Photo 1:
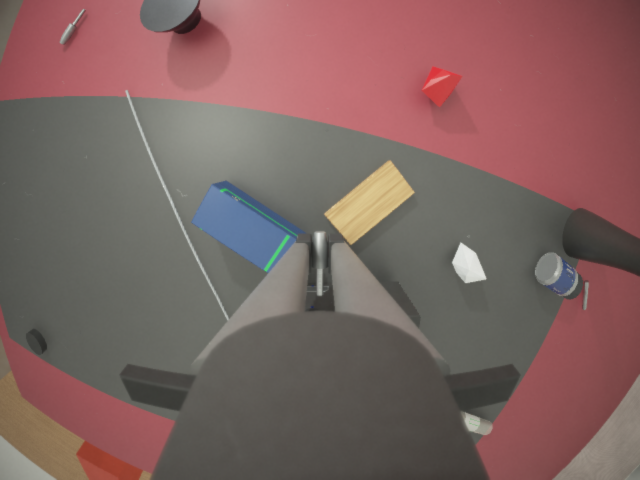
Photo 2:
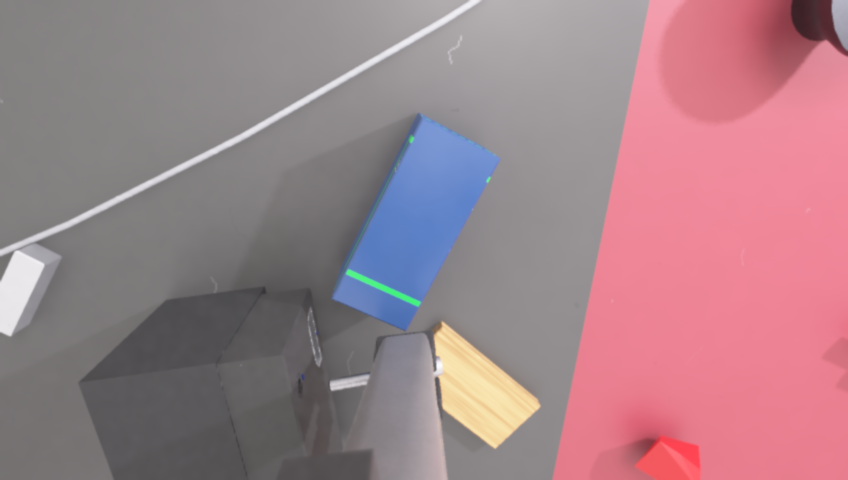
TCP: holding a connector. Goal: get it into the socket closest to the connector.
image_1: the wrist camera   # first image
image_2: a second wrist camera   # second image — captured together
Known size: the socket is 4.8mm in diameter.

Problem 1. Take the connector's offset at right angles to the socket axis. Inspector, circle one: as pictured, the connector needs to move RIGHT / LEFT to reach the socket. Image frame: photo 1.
Left
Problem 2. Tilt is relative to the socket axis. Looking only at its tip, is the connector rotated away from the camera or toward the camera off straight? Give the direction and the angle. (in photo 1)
Toward the camera, 4°
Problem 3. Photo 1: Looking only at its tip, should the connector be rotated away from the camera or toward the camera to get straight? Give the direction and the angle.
Away from the camera, 4°
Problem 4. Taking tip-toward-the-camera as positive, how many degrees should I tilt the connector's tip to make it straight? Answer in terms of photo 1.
-4 degrees
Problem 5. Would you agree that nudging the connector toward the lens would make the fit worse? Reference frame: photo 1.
No
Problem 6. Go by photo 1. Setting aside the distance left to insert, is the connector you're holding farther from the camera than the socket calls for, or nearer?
Farther
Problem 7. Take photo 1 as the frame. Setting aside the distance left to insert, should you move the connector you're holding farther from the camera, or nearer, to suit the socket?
Nearer
